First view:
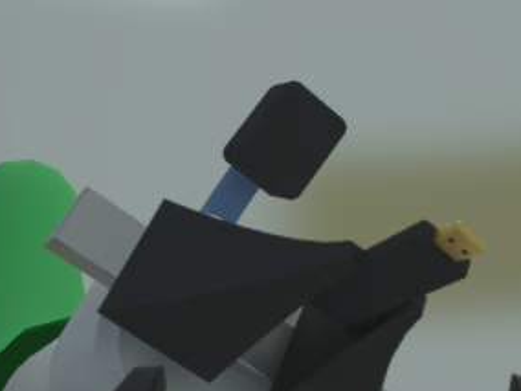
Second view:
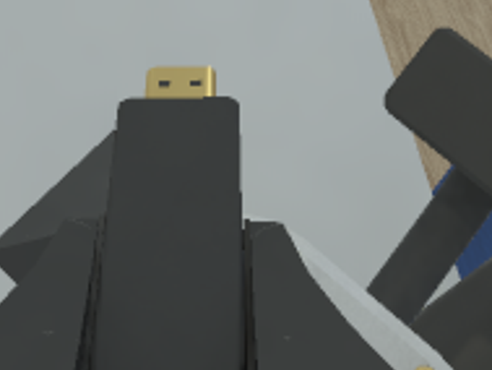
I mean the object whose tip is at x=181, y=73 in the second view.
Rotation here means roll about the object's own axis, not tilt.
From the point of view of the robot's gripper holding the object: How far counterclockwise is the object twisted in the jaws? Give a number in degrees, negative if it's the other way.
3
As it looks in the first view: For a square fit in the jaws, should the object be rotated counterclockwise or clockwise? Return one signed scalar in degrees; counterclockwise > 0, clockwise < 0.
3
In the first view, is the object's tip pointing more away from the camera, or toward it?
Toward
